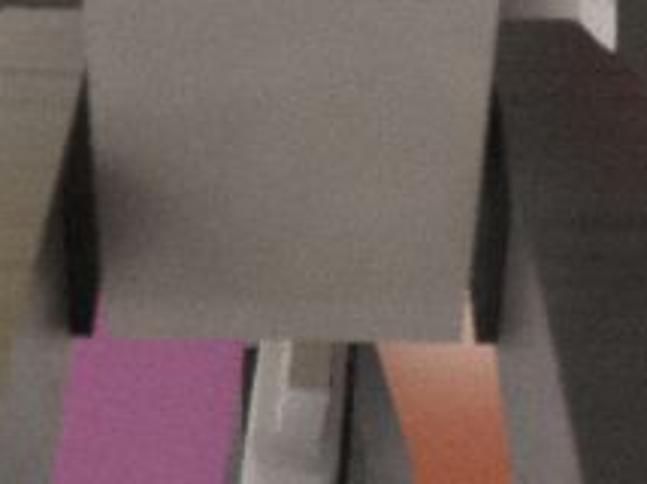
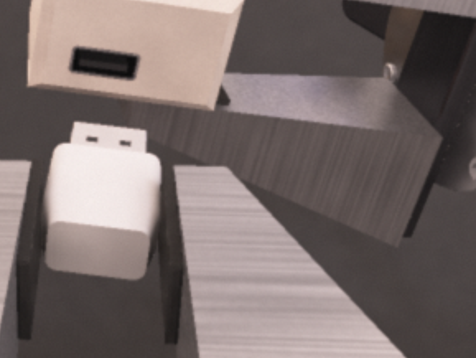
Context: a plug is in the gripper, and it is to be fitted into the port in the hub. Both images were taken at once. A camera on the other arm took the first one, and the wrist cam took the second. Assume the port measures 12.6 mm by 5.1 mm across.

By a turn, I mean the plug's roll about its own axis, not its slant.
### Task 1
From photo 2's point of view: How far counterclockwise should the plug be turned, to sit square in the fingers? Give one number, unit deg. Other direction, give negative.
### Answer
+5
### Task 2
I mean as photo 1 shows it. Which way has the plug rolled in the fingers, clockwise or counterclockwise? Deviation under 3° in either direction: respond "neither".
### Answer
counterclockwise
